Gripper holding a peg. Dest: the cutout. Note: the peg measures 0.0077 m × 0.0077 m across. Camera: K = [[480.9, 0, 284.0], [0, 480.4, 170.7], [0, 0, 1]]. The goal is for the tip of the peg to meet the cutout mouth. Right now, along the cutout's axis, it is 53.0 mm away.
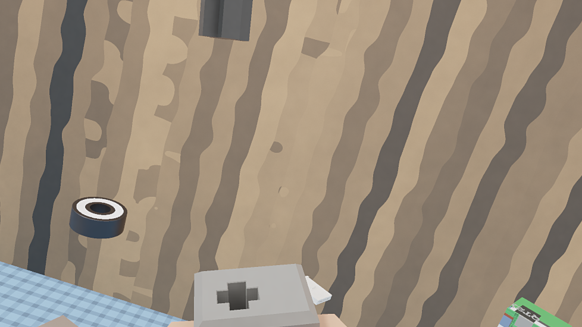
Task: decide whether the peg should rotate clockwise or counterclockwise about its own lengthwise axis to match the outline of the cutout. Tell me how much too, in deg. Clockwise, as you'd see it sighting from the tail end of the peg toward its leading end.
12° clockwise
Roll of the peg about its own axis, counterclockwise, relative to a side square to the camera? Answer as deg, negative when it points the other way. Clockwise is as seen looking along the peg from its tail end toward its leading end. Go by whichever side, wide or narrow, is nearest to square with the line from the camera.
15
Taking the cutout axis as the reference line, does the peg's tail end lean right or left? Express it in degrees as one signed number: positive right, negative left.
7
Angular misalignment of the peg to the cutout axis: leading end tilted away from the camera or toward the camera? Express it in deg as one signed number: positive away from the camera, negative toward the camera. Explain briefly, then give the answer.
If it were straight, the peg would be seen about 80° from end-on
It's seen about 92° from end-on
Its tail end leans 92 - 80 = 12° away from the camera, so its leading end points toward the camera
Answer: -12
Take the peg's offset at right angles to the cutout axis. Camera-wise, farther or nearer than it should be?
Nearer
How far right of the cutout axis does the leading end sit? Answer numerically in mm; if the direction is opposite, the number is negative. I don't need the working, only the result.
-1.2
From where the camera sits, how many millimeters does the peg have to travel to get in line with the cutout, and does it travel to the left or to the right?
1.2 mm, to the right
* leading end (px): (223, 38)
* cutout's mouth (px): (238, 294)
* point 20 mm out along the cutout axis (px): (235, 212)
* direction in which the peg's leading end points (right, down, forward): [-0.11, 0.97, 0.22]
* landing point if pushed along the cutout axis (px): (232, 297)
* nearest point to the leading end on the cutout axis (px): (230, 37)
